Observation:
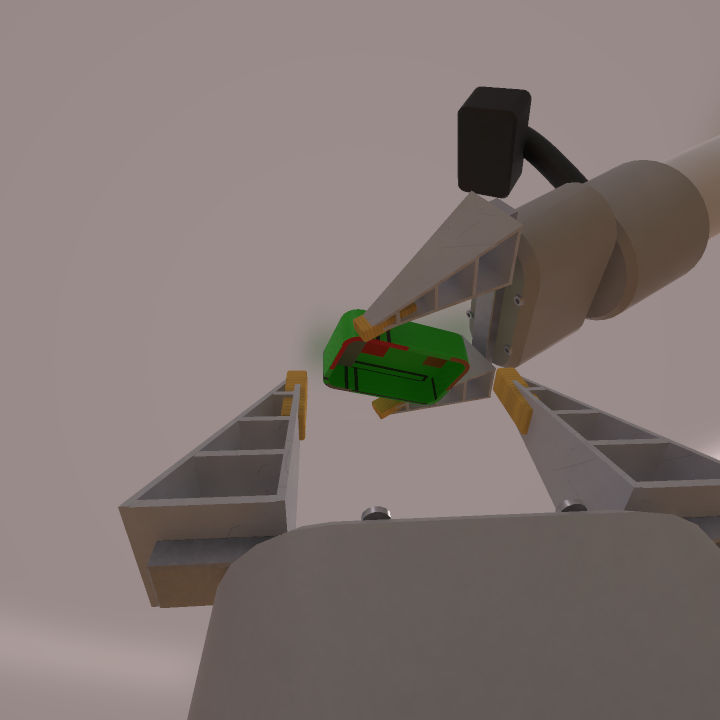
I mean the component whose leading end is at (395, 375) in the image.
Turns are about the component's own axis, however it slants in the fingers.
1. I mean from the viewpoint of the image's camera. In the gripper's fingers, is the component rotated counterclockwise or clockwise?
Clockwise

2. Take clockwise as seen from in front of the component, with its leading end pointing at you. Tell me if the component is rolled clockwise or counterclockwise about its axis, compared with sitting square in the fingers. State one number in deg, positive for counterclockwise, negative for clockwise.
-29.9

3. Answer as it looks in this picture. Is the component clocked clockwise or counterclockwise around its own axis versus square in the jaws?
Clockwise
